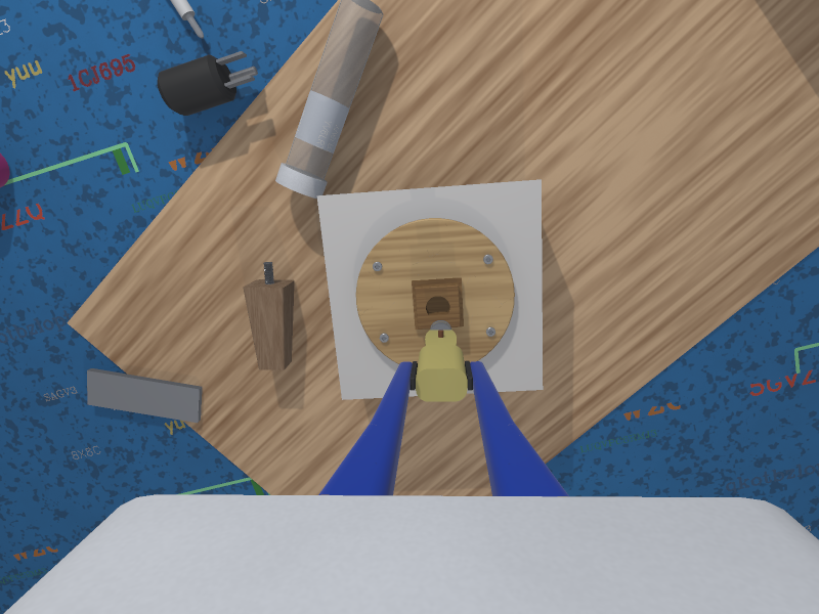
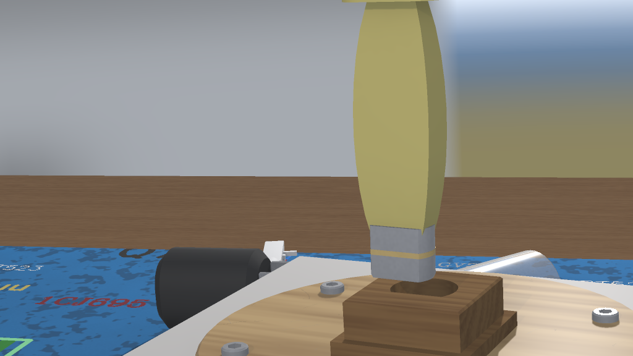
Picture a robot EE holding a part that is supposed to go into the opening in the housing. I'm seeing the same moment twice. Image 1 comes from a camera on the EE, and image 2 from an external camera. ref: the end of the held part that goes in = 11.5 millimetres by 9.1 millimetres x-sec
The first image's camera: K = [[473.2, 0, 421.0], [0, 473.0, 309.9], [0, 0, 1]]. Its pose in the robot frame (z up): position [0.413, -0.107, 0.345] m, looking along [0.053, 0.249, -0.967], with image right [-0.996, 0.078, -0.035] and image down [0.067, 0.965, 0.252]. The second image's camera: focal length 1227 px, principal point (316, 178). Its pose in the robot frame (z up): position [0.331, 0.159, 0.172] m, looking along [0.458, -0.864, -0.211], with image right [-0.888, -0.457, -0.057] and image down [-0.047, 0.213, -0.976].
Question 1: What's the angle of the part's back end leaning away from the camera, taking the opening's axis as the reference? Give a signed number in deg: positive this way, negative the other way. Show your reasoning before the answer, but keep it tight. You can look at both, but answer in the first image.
Tip at (440, 330)
50 mm back along its center line: (441, 360)
If it were straight, that would be at (441, 365)
The difference has a component of 5.2 px towards the camera
At about 2.23 px/mm, that's 5.2 / 2.23 = 2.3 mm
Its back end leans asin(2.3 / 50) = 3° that way, so its tip points away from the camera
Answer: -3
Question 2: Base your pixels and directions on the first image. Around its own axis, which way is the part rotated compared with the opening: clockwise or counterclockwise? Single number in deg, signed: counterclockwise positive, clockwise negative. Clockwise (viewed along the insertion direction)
-3
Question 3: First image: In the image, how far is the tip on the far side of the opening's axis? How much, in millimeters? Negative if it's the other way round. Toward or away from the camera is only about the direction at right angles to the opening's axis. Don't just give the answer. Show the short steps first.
The first image: tip at (440, 330), opening at (437, 307)
The second image: tip at (403, 275), opening at (424, 288)
Let g be the gap along the axis, d the offset away from the first image's camera, and s the offset to the right in the first image
s ≈ 1.4 mm
In the first image it looks 12.0 mm out along the axis: 0.25 g + 0.97 d - 0.01 s = 12.0
In the second image it looks 2.3 mm out along the axis: 0.95 g - 0.27 d - 0.13 s = 2.3
Solving: g = 5.7 mm, d = 10.9 mm
Answer: 10.9
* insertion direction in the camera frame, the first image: [0.03, -0.25, 0.97]
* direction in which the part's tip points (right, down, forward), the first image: [0.04, -0.21, 0.98]
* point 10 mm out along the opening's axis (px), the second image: (422, 236)
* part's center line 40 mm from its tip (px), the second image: (398, 52)
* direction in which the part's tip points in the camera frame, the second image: [0.03, 0.98, 0.17]
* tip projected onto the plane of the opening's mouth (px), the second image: (404, 306)
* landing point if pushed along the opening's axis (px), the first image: (440, 327)
